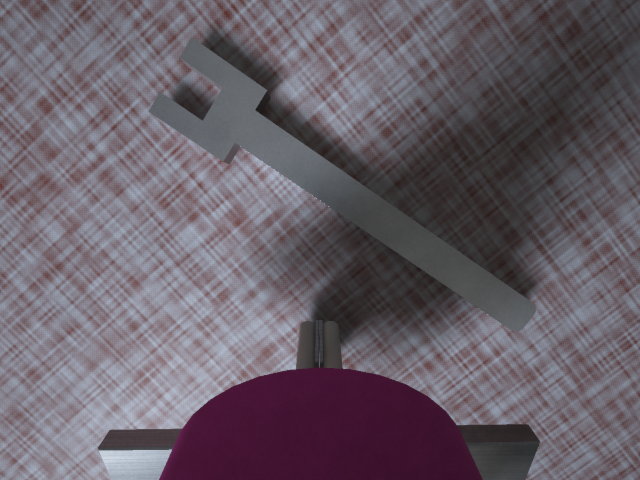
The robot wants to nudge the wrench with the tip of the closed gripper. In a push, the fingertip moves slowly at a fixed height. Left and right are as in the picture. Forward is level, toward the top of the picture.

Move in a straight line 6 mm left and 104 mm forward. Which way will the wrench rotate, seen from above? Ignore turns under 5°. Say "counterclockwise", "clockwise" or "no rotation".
clockwise

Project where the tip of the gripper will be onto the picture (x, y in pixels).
(305, 104)
